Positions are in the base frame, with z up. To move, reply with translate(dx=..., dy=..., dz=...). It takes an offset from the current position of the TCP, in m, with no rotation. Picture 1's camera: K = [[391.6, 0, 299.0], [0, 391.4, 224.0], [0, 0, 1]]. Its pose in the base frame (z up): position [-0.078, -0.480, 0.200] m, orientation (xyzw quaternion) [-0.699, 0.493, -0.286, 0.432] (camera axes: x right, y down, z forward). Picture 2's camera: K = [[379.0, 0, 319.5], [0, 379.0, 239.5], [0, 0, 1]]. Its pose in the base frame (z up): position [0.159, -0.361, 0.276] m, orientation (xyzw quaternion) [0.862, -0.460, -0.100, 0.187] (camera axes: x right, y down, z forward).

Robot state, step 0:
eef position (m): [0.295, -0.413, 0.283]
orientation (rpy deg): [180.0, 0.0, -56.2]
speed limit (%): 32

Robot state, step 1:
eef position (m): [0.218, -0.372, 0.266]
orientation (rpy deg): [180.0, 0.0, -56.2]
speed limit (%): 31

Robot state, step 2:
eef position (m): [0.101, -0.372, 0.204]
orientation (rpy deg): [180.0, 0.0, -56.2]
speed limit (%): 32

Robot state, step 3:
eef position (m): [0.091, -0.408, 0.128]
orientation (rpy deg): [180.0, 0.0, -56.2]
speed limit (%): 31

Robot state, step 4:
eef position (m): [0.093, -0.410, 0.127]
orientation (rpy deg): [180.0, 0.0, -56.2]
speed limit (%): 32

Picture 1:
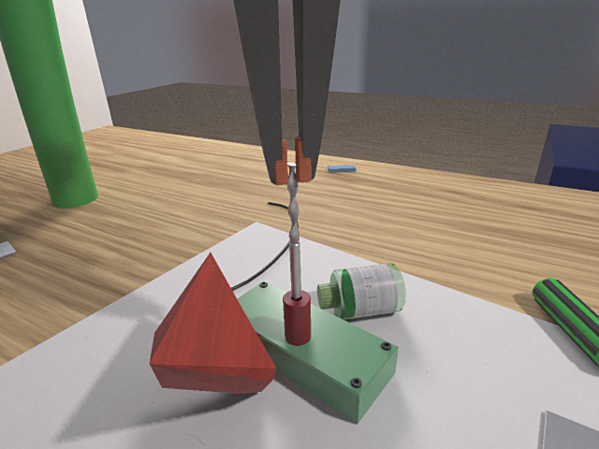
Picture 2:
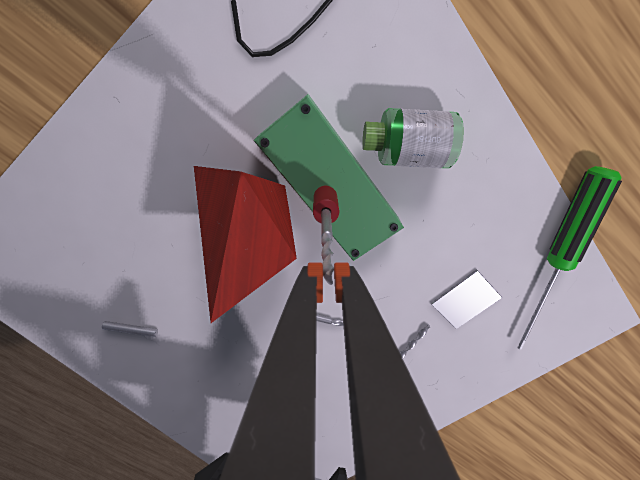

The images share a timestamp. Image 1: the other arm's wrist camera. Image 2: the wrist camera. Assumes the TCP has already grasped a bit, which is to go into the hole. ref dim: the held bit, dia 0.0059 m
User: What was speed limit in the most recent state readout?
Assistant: 32%

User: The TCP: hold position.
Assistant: translate(dx=0.000, dy=0.000, dz=0.000)

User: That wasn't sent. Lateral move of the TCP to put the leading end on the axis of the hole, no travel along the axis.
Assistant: translate(dx=0.000, dy=0.000, dz=0.000)
